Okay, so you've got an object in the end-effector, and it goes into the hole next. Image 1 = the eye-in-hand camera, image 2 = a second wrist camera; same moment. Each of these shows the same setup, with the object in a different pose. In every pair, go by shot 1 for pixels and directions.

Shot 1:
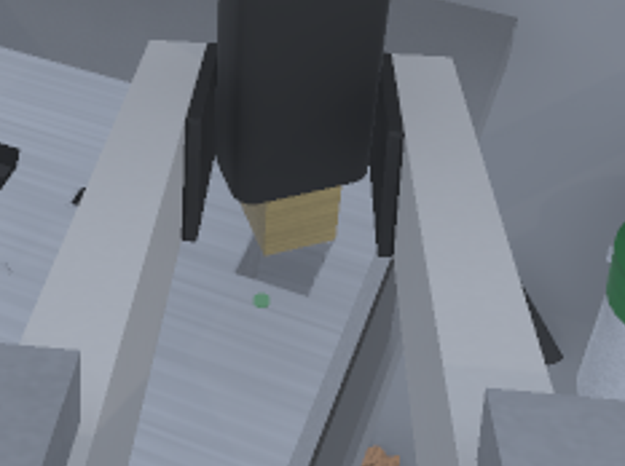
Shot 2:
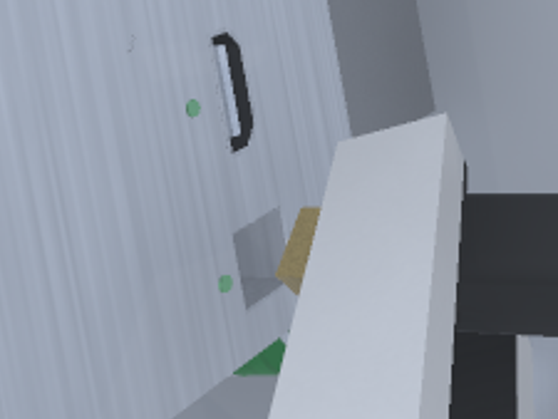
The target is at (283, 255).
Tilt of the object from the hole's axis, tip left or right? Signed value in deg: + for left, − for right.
1
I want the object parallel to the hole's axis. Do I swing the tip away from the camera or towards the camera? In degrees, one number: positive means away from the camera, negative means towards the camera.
0
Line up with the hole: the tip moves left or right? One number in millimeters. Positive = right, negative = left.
-0.1
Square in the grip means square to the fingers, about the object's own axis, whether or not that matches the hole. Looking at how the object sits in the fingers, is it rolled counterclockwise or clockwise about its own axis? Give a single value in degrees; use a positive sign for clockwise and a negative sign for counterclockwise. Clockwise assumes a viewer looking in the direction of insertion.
-23
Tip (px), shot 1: (286, 222)
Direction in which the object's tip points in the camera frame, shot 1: [0.04, 0.75, 0.66]

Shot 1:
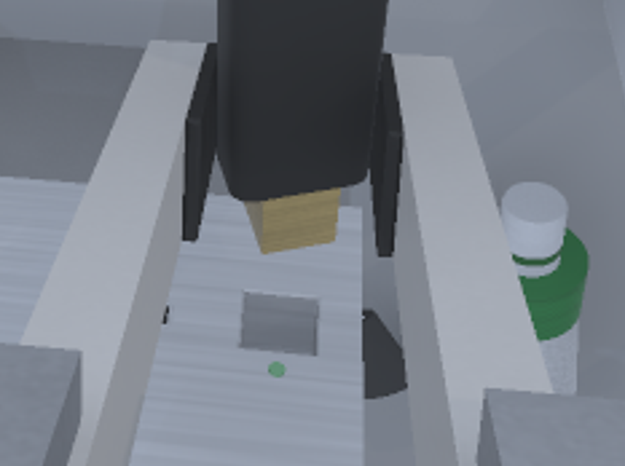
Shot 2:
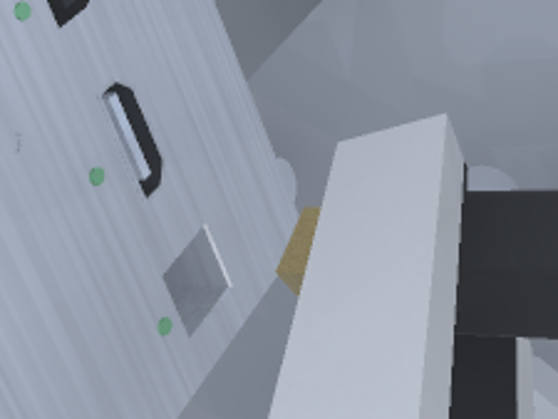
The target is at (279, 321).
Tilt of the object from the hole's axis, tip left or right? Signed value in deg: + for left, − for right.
-1
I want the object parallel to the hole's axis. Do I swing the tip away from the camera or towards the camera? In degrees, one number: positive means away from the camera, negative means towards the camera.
-4
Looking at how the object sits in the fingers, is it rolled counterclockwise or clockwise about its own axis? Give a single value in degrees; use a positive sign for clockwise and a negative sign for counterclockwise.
-19
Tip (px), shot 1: (287, 221)
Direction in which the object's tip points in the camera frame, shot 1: [0.05, 0.75, 0.66]

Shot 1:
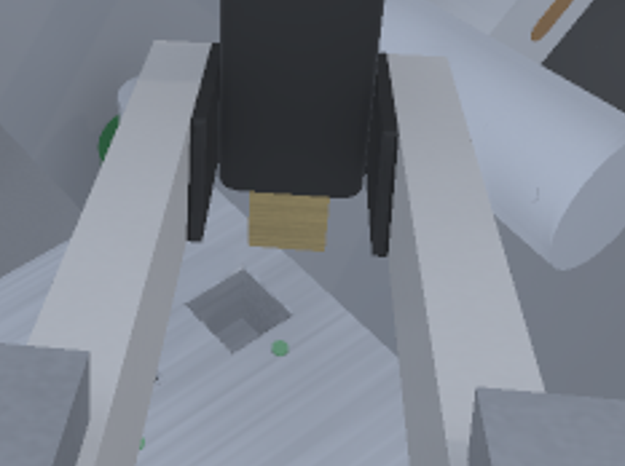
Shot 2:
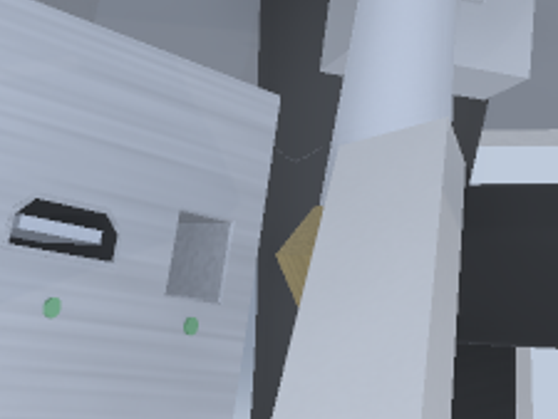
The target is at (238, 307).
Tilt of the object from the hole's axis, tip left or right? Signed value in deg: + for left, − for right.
0
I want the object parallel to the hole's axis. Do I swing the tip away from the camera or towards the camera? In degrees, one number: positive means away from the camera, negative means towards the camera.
0
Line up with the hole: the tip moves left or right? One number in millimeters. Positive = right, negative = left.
-5.4
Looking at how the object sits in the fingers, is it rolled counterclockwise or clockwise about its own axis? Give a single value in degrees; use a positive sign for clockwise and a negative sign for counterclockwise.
0
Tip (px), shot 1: (287, 221)
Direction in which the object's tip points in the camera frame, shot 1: [0.05, 0.75, 0.66]

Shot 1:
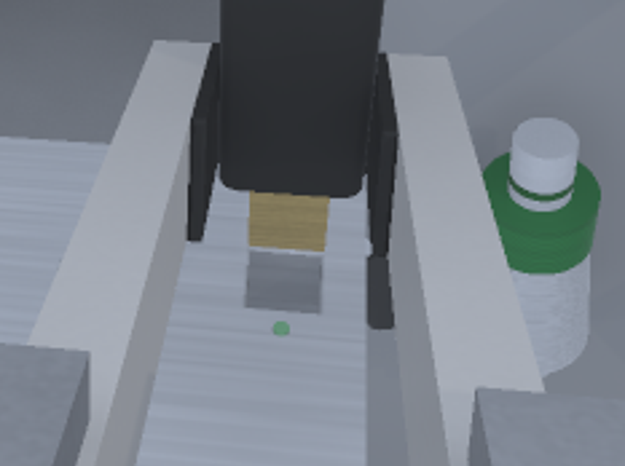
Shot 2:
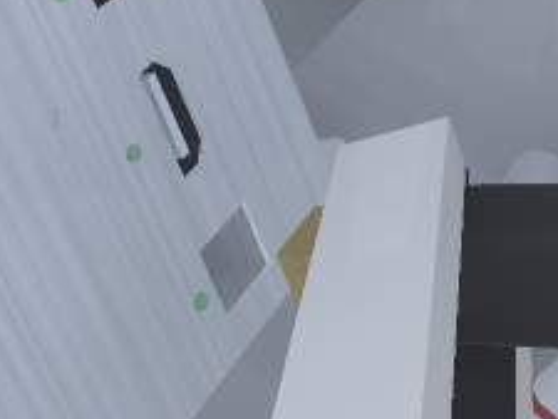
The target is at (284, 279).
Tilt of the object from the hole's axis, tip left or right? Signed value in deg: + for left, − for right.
0
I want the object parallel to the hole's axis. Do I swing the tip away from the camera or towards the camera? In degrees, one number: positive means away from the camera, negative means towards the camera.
0
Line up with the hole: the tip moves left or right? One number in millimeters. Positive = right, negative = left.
0.0
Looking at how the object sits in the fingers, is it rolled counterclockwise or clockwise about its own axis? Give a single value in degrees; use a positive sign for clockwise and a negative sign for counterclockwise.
0
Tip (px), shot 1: (287, 221)
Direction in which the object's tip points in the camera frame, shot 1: [0.05, 0.75, 0.66]

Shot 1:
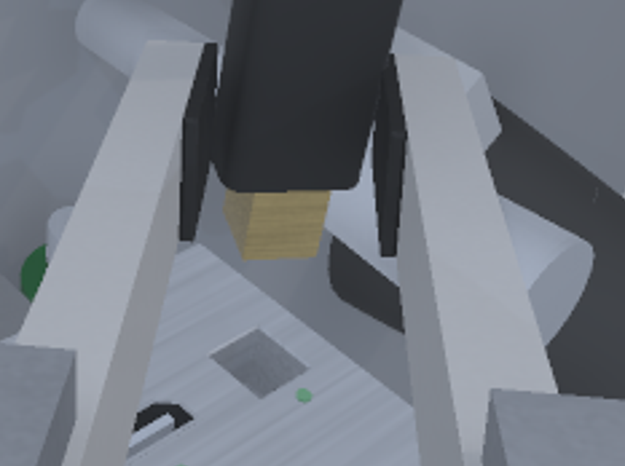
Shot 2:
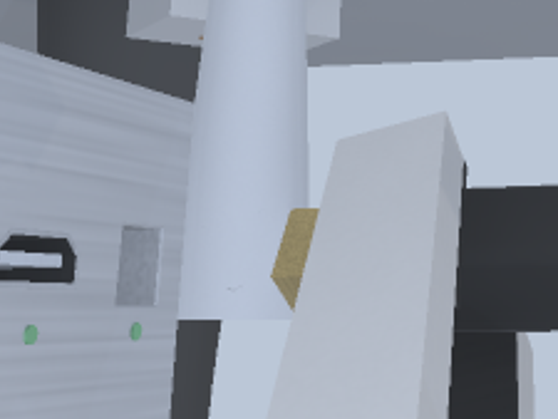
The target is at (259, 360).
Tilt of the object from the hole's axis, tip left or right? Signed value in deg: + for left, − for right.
0
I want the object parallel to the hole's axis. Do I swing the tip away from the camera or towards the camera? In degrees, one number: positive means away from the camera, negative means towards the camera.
0
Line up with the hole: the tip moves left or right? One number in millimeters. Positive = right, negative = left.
2.1
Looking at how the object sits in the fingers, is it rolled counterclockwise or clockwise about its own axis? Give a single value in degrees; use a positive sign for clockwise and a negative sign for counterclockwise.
-19
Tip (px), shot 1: (268, 235)
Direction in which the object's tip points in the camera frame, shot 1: [-0.10, 0.85, 0.52]
